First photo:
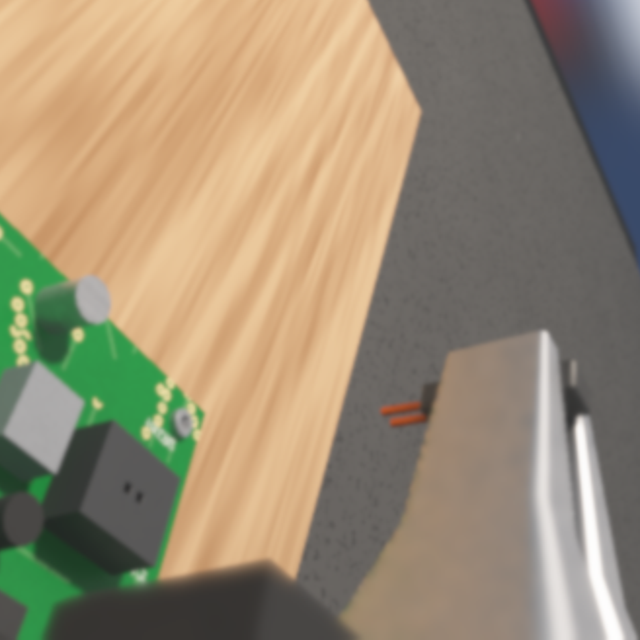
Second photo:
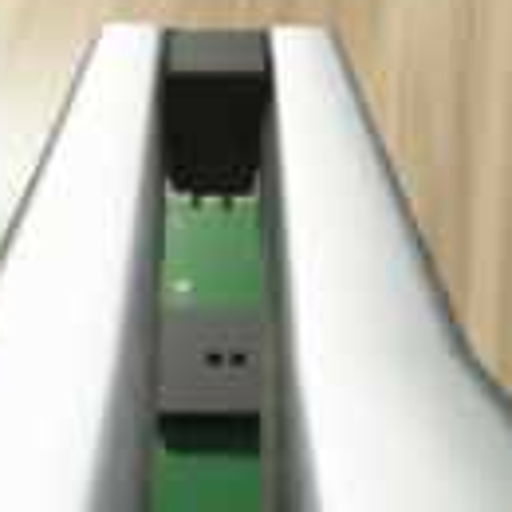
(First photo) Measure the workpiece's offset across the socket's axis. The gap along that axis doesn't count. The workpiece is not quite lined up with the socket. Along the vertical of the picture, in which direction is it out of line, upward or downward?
Upward
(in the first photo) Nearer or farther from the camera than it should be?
nearer
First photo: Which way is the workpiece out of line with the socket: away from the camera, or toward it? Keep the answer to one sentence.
It is out of line toward the camera.
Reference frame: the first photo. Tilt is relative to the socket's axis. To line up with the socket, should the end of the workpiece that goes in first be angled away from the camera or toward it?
toward
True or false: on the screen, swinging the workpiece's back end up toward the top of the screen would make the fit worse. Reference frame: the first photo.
False
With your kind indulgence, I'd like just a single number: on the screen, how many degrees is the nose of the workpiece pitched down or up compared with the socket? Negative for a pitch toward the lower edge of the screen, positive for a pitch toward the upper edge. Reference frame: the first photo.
+3°
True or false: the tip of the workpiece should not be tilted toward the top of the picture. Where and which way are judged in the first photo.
True
